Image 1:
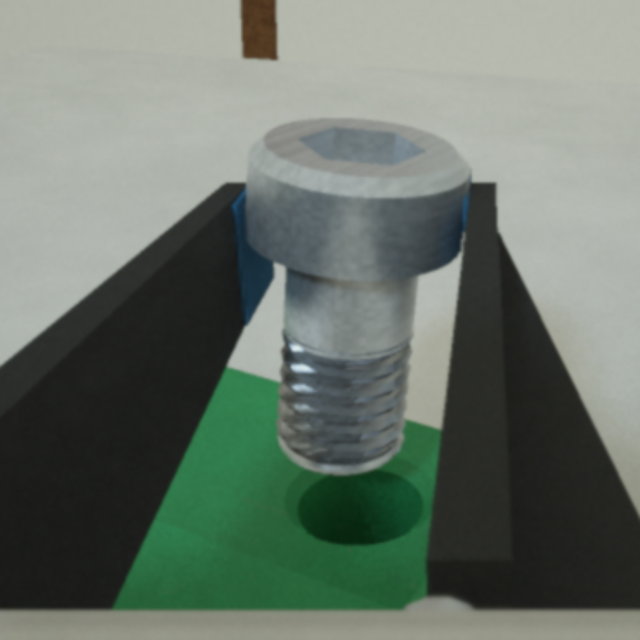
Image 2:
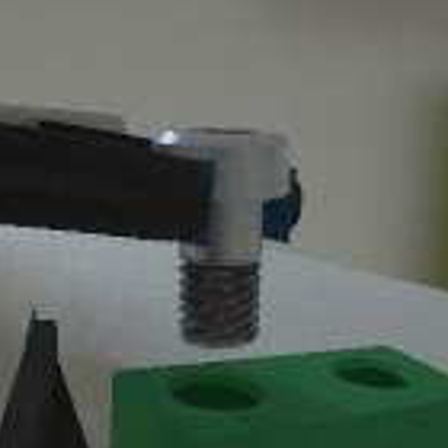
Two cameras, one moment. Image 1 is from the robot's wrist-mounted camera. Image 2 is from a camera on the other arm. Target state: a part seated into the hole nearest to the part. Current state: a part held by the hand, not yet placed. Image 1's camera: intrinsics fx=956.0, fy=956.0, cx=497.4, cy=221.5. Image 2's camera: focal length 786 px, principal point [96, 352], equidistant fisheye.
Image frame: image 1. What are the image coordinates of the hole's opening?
[361, 495]
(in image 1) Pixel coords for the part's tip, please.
[340, 439]
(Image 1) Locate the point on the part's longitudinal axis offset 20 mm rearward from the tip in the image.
[348, 327]
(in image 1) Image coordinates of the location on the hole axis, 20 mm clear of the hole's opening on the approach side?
[361, 389]
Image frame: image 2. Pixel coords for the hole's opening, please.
[215, 390]
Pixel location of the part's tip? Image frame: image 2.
[218, 336]
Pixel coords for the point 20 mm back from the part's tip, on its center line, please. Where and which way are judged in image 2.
[220, 254]
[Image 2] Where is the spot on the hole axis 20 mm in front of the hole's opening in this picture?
[222, 310]
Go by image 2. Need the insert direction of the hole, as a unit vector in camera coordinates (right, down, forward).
[-0.03, 0.95, 0.31]
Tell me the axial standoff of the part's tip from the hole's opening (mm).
12
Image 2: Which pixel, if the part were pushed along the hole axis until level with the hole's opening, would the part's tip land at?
[214, 384]
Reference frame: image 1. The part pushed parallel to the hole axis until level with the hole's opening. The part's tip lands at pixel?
[340, 505]
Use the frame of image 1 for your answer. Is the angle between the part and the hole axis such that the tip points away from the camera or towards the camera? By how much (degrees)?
1 degree away
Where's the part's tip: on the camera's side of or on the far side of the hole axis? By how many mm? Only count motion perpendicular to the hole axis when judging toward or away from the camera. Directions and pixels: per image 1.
2 mm to the camera's side
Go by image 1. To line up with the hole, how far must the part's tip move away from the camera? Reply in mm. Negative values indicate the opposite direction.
2
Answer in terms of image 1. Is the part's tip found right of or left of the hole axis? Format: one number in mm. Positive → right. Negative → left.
-3
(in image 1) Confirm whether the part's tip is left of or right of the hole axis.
left
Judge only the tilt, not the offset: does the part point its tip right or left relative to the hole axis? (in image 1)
left
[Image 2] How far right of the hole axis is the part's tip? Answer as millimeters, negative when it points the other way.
0
